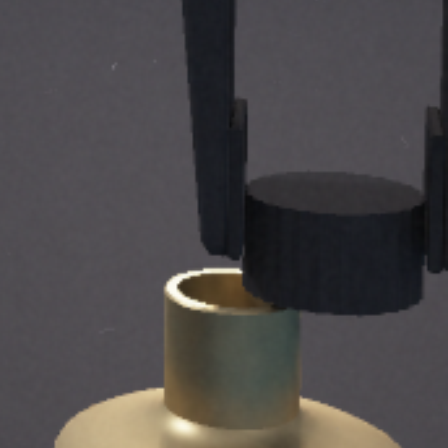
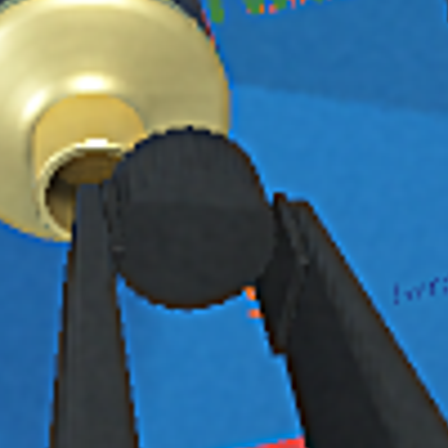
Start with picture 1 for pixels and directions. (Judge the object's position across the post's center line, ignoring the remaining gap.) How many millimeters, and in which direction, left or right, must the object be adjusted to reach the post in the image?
10.5 mm, left

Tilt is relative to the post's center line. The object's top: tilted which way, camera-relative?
Away from the camera.
